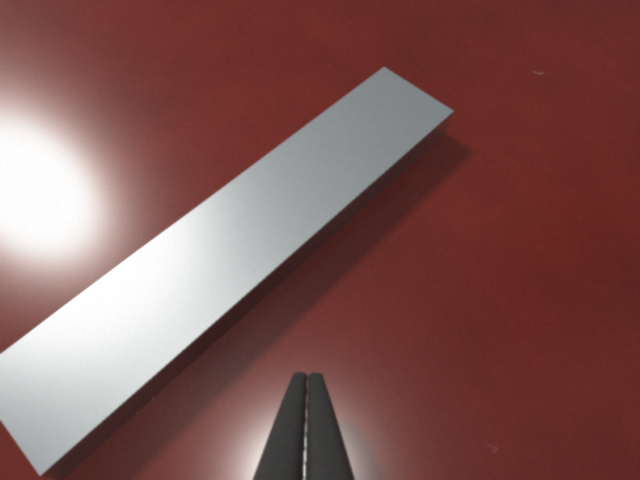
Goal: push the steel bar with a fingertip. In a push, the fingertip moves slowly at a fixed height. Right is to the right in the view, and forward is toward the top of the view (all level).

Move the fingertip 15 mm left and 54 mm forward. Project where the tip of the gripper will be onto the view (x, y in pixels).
(262, 220)

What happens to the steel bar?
It slides along with almost no turn.
